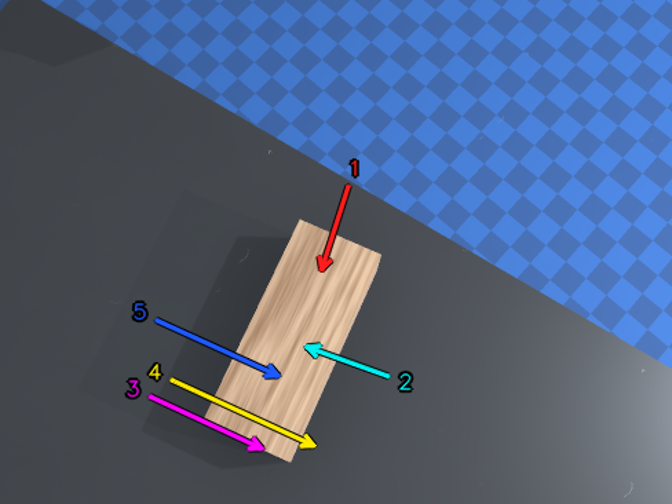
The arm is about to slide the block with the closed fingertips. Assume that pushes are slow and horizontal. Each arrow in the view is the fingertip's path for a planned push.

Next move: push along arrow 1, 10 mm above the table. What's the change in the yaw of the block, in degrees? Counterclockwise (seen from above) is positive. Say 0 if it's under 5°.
0
